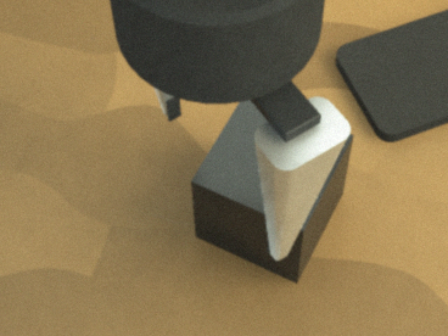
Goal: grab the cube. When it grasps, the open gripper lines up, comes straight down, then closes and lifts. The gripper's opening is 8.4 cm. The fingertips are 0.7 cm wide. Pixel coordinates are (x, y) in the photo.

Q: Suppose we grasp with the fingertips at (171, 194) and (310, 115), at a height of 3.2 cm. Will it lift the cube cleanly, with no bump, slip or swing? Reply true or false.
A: false
